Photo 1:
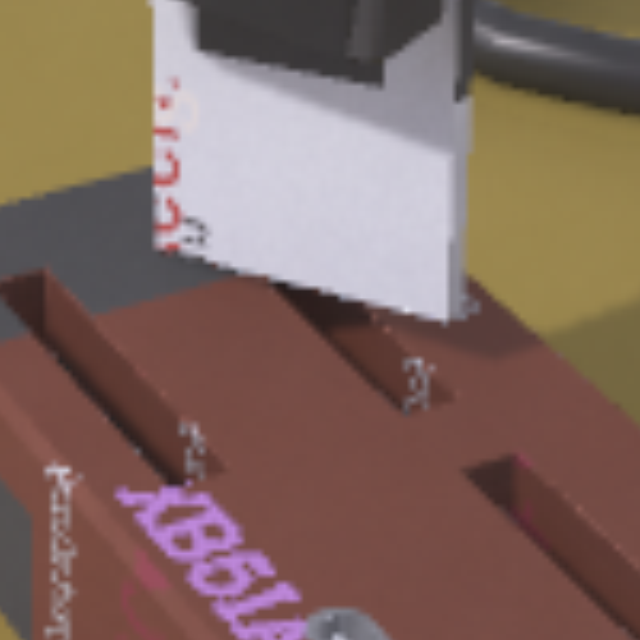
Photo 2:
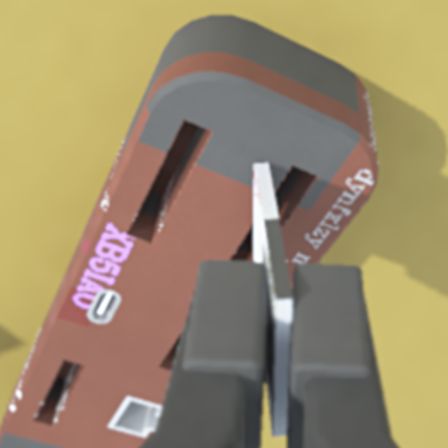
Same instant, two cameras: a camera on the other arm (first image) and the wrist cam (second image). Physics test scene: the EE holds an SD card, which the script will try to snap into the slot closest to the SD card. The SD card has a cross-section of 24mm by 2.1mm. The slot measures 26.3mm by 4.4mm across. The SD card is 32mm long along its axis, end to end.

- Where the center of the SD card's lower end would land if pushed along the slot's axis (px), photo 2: (261, 219)
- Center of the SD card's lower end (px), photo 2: (260, 227)
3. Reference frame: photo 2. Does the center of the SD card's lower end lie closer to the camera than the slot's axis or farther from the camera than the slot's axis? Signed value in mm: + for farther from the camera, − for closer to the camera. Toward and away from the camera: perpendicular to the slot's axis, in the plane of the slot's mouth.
-1
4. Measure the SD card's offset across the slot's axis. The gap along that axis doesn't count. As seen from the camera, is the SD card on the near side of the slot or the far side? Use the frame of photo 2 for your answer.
near
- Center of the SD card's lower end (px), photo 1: (304, 282)
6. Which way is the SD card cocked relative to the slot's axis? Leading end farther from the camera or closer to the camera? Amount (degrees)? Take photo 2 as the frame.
Farther, 9°
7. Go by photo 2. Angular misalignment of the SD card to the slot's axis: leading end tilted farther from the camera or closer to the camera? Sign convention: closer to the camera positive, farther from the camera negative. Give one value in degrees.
-9
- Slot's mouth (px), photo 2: (267, 226)
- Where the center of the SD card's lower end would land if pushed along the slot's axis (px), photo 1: (302, 306)
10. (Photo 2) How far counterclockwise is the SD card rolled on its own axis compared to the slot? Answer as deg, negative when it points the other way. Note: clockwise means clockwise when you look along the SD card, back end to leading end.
25
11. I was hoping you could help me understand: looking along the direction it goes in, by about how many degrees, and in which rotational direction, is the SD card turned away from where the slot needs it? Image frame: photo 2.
25° counterclockwise
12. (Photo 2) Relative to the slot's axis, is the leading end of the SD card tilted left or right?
Left
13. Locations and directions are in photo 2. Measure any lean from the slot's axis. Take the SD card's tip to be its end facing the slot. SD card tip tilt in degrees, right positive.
-7
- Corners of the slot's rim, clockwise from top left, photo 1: (209, 224), (260, 210), (458, 397), (404, 414)
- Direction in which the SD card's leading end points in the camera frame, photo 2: [-0.12, -0.55, 0.83]
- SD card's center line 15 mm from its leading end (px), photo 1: (307, 72)
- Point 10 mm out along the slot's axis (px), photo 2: (264, 269)
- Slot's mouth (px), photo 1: (328, 307)
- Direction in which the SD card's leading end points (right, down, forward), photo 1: [0.01, 0.87, 0.49]
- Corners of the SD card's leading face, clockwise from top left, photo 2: (254, 162), (267, 162), (266, 284), (254, 285)
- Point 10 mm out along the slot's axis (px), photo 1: (339, 183)
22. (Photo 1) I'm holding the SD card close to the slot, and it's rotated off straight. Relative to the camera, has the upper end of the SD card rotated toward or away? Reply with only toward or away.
away
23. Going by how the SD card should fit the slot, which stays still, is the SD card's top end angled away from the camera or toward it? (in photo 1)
The top end is angled 11 degrees away from the camera.
